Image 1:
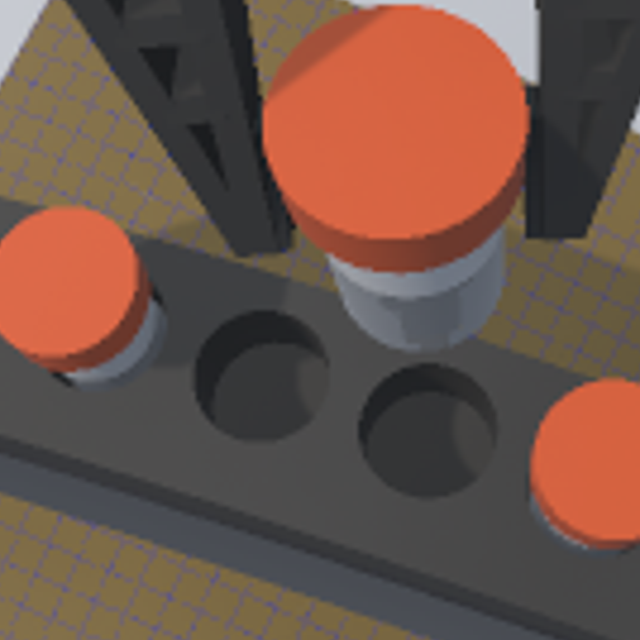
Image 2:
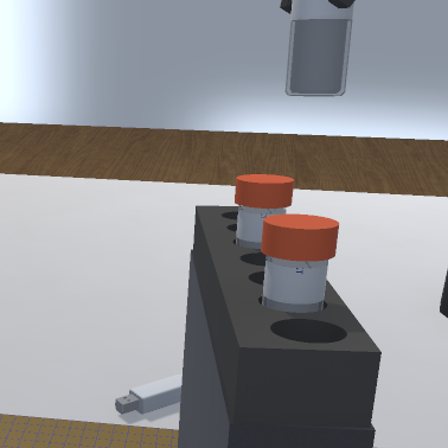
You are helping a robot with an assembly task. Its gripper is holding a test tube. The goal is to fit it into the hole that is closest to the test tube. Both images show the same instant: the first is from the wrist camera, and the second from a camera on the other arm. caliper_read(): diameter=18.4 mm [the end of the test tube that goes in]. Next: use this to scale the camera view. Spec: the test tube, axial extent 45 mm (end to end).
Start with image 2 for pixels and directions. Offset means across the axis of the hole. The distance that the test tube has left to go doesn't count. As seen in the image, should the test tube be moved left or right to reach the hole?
Left

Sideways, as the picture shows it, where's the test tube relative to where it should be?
Too far right

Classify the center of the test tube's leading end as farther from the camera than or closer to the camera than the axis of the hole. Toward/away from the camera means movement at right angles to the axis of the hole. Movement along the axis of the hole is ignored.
Farther
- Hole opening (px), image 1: x=428, y=430
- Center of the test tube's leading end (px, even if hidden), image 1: x=421, y=275
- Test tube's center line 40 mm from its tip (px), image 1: x=398, y=141
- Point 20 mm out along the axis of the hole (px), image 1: x=426, y=401
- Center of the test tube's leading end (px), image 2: x=314, y=95
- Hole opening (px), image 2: x=279, y=279
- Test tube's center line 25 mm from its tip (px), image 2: x=322, y=10
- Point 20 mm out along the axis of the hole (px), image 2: x=285, y=220
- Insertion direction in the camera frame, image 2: [0.00, 0.93, 0.36]
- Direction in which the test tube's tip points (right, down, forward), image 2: [0.00, 0.95, 0.32]
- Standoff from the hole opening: 59.8 mm
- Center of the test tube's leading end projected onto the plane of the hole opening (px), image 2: x=295, y=277
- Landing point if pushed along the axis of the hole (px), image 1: x=428, y=392
